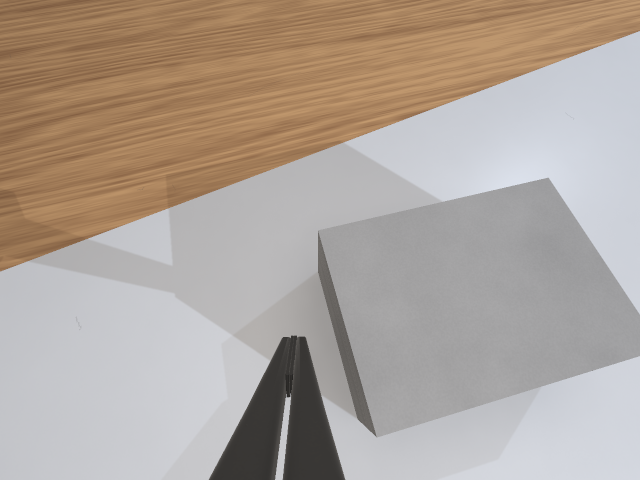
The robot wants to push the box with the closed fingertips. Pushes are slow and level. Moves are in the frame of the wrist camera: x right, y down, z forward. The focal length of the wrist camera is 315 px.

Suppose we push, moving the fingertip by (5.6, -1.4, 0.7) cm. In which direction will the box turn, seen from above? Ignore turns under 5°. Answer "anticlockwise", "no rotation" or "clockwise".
no rotation
